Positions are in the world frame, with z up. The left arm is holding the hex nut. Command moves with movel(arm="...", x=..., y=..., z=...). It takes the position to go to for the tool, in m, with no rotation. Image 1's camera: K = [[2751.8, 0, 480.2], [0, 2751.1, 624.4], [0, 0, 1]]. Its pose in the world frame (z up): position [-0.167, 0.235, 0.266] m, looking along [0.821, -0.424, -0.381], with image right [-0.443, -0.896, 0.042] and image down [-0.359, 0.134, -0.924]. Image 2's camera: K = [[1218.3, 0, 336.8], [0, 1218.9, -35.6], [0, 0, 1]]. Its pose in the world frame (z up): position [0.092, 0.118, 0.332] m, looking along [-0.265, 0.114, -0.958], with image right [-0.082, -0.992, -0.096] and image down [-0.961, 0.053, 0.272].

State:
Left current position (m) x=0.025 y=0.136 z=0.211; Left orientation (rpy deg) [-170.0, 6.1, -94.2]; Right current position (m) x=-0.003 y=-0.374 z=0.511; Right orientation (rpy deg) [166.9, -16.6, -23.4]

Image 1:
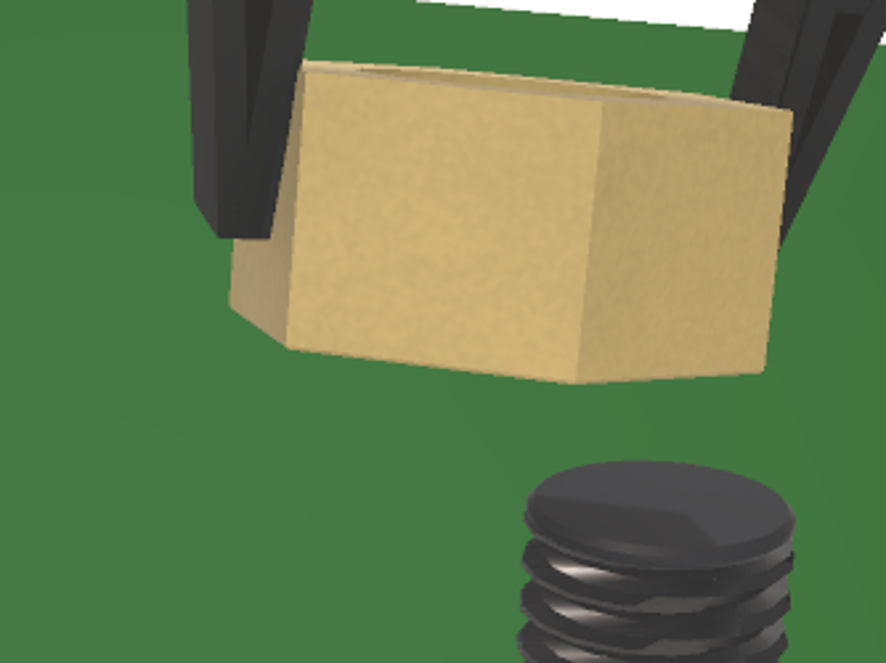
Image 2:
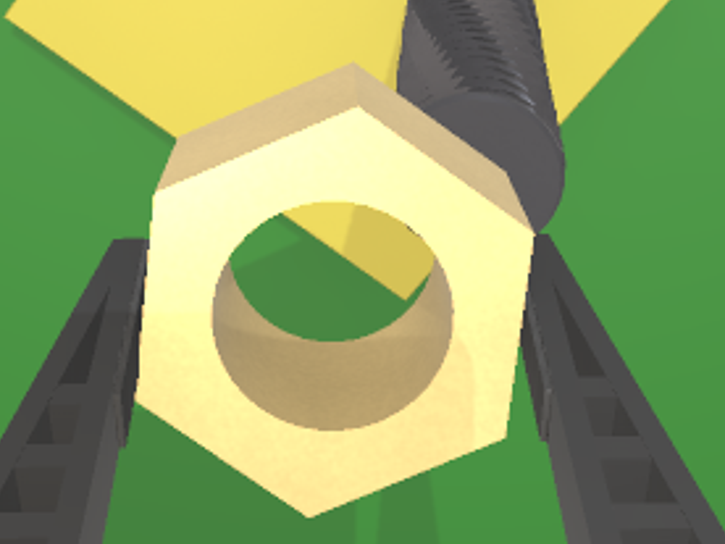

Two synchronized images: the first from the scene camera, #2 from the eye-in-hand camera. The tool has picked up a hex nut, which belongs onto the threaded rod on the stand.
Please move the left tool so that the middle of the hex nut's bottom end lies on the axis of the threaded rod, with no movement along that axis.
movel(arm="left", x=0.025, y=0.119, z=0.211)
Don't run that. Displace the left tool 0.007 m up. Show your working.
Now at x=0.025 y=0.136 z=0.211
Move by x=0.000 y=0.000 z=0.007
x: 0.025 + 0.000 = 0.025
y: 0.136 + 0.000 = 0.136
z: 0.211 + 0.007 = 0.218
Answer: movel(arm="left", x=0.025, y=0.136, z=0.218)
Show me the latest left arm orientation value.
[-170.0, 6.1, -94.2]
